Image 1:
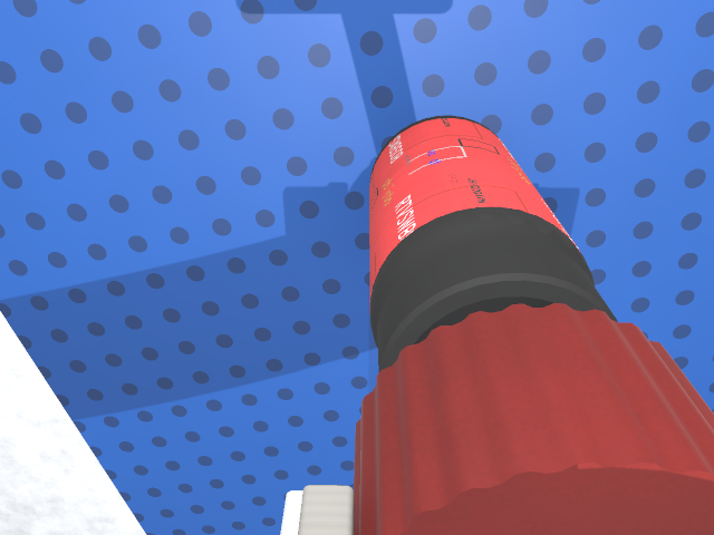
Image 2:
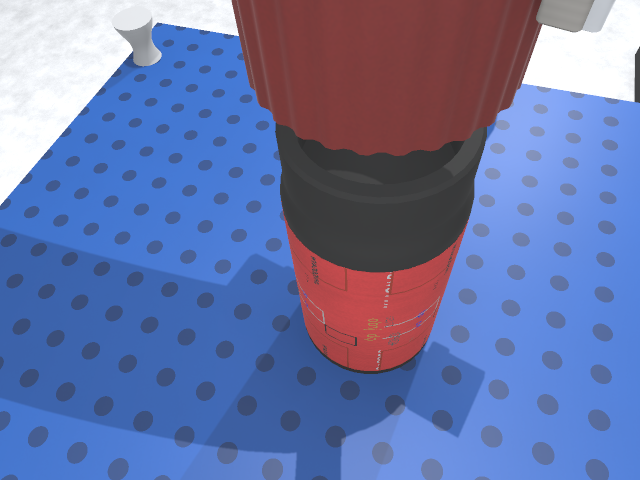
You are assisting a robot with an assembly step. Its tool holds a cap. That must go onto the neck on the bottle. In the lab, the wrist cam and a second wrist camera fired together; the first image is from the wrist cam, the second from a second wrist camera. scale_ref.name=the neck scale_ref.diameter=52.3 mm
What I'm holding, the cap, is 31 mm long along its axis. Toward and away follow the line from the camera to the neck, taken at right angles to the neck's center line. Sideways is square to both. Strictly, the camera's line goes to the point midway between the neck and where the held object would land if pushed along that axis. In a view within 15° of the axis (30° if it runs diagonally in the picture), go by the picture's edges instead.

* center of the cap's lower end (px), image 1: (517, 438)
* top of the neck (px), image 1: (501, 381)
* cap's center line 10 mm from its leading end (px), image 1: (531, 483)
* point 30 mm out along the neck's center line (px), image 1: (540, 504)
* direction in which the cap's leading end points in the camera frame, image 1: [0.02, -0.50, 0.87]
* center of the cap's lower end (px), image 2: (382, 55)
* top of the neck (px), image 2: (379, 117)
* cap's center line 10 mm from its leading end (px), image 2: (384, 13)
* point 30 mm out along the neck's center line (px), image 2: (386, 2)
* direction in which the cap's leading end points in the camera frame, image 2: [0.05, 0.55, 0.83]
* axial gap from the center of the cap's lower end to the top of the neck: 16.8 mm
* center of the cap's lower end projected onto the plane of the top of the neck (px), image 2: (378, 113)
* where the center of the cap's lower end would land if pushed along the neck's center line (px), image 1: (498, 377)
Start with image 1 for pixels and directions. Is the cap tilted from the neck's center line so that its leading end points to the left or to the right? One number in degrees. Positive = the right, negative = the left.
0.0
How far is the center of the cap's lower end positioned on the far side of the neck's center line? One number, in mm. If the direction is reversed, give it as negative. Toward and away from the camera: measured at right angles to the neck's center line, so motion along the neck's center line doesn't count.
-1.3
